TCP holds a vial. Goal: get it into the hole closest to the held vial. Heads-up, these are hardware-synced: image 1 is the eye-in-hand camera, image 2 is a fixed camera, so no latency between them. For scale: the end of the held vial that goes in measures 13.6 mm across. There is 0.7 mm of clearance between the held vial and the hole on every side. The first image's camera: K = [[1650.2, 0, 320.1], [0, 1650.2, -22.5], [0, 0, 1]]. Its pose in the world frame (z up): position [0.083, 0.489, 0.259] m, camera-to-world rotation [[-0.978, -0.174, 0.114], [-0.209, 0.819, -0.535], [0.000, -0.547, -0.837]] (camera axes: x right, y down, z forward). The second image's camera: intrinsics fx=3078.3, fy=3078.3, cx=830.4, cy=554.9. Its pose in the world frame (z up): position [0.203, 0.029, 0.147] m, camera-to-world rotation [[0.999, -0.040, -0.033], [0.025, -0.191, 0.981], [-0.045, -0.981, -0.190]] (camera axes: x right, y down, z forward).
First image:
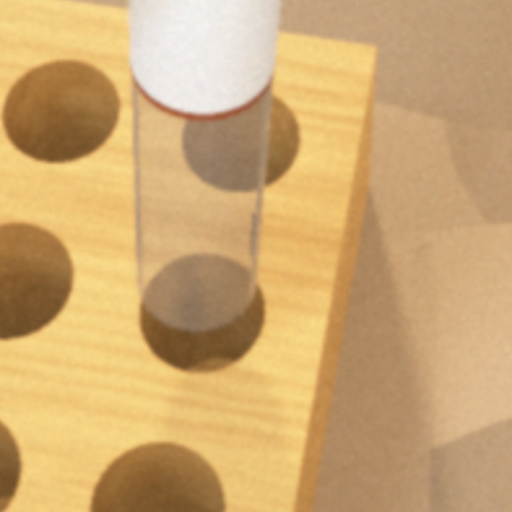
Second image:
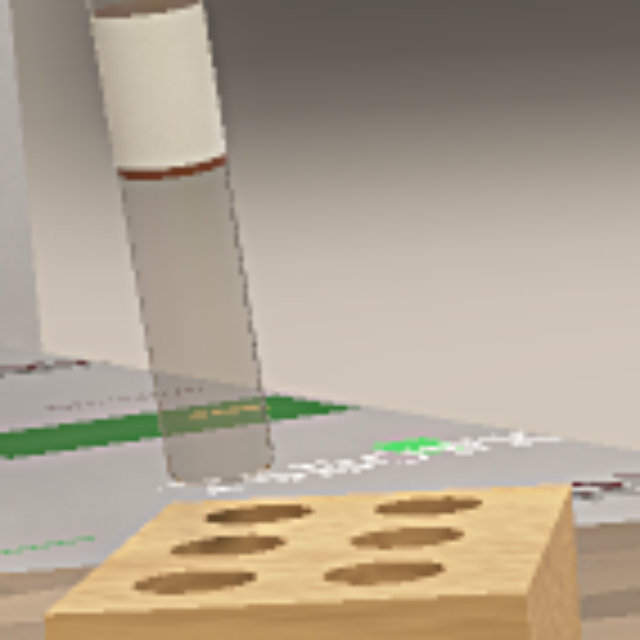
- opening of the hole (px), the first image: (202, 311)
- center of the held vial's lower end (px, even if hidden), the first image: (196, 281)
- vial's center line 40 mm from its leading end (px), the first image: (202, 63)
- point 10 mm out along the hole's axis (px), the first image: (196, 278)
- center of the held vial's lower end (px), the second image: (222, 472)
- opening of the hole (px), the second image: (228, 546)
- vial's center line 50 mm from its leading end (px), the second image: (159, 89)
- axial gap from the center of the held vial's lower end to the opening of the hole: 10 mm
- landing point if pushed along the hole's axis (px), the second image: (228, 545)
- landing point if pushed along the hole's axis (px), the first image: (202, 314)
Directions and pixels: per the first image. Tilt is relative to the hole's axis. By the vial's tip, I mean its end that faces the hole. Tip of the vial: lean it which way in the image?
Right
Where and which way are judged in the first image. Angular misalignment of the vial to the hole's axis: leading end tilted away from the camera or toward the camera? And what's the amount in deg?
toward, 7°
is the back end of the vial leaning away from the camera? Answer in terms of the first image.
yes
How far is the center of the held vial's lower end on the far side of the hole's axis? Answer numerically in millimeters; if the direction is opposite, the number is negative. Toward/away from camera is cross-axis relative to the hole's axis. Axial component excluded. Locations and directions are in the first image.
0
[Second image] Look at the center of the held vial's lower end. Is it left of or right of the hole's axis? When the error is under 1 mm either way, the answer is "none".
none
